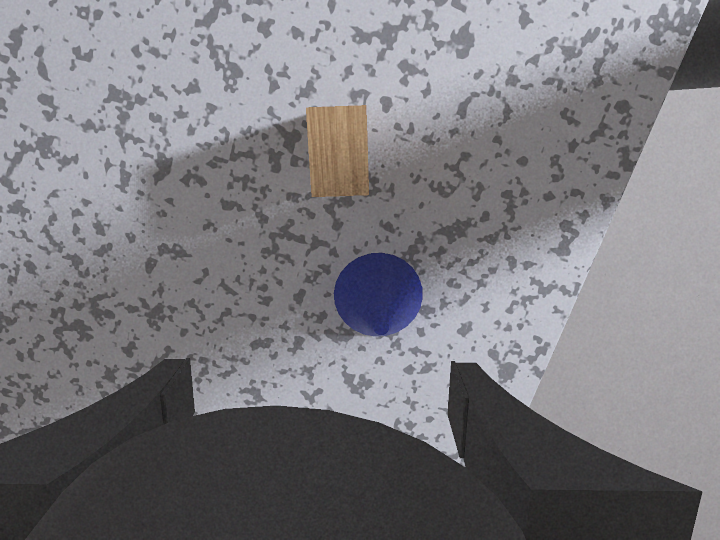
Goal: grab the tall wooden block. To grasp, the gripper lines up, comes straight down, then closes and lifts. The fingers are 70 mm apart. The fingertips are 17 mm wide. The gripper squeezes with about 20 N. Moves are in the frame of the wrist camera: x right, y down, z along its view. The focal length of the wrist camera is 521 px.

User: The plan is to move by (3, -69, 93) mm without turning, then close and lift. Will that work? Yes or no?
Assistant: Yes
